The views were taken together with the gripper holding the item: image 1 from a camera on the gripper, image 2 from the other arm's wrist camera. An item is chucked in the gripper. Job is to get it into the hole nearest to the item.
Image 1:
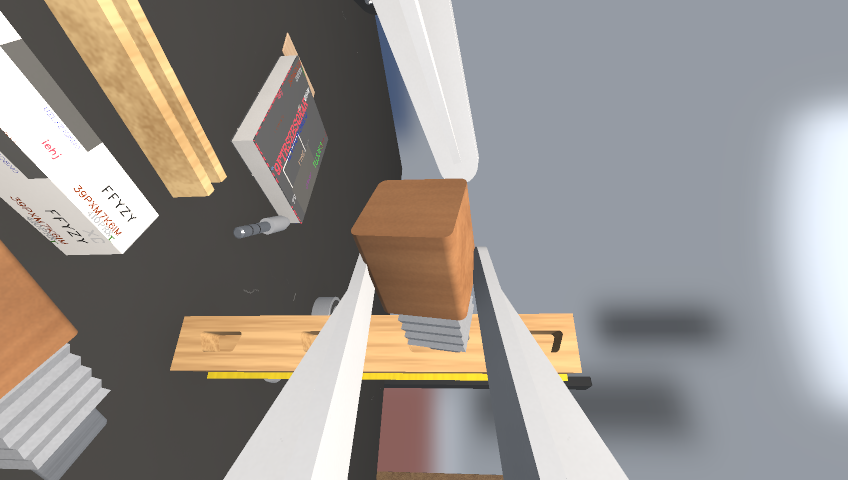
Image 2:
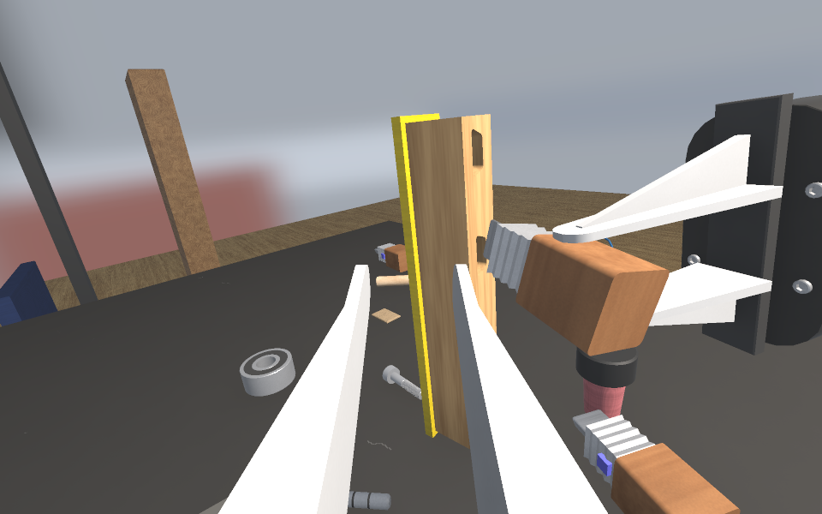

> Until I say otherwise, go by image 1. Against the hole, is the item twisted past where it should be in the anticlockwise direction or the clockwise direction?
clockwise

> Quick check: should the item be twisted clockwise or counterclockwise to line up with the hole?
counterclockwise

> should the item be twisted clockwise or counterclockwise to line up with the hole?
counterclockwise

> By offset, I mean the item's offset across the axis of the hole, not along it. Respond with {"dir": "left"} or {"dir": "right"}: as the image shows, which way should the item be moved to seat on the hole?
{"dir": "left"}

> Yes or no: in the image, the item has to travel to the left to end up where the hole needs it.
Yes

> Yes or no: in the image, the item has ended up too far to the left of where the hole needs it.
No

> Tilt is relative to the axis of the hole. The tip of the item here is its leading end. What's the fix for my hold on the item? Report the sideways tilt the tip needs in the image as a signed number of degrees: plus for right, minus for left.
-6°

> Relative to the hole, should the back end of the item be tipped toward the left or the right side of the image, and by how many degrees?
Toward the right side, 6 degrees

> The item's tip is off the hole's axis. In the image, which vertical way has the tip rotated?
Down

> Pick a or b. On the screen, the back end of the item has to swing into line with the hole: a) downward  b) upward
a

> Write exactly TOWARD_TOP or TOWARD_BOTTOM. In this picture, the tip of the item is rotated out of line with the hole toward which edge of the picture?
TOWARD_BOTTOM

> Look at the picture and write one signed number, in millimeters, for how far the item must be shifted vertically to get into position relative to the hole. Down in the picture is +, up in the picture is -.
-1.2 mm

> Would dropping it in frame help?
No

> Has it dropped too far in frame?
Yes
